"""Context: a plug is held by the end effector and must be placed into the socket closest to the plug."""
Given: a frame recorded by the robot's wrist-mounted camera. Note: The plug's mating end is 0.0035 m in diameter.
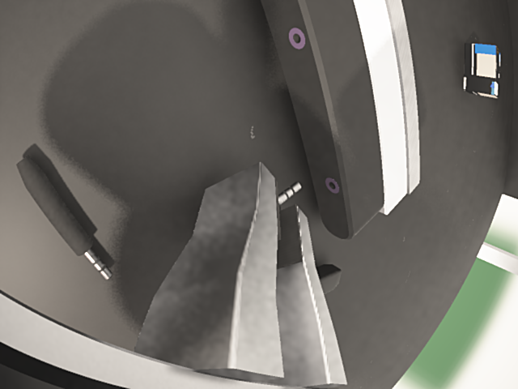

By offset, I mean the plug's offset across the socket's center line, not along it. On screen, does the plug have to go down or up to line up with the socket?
Down
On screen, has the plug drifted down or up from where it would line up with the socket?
Up
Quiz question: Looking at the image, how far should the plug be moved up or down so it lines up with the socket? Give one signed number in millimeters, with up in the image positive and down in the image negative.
-8.6 mm
